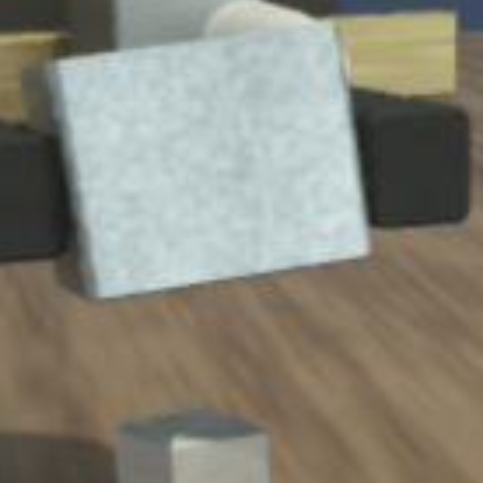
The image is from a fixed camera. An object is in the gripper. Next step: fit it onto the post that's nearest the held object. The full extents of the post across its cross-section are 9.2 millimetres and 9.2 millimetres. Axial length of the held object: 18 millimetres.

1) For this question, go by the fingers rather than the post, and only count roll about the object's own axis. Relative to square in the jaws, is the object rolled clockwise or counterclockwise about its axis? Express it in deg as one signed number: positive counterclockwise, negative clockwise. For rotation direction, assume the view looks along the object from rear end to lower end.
-10.3
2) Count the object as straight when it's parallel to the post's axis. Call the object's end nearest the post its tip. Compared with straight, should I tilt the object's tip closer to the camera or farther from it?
Farther from the camera.
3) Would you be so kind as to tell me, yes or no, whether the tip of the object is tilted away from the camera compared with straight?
No
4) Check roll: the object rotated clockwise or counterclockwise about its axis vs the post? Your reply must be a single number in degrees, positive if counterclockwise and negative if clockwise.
-21.4
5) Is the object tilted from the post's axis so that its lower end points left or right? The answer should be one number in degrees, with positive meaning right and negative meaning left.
6.3
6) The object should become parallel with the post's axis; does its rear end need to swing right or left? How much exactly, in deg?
Right, 6.3°
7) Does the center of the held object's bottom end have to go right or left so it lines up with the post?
Left
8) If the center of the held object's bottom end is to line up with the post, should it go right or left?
Left
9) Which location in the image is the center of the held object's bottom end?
(209, 273)
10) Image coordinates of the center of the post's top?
(189, 421)
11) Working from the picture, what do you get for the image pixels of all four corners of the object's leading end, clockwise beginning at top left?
(56, 287), (315, 245), (375, 257), (89, 304)
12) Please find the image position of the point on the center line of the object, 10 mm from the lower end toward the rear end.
(188, 147)
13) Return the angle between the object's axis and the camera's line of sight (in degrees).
85.5°
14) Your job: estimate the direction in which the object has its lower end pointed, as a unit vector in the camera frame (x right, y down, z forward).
[0.14, 0.95, 0.28]
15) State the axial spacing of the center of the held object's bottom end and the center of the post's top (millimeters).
12.3 mm
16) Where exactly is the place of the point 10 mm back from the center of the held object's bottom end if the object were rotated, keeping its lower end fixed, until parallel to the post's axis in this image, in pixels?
(202, 146)
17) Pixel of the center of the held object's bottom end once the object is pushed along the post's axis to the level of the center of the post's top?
(217, 422)
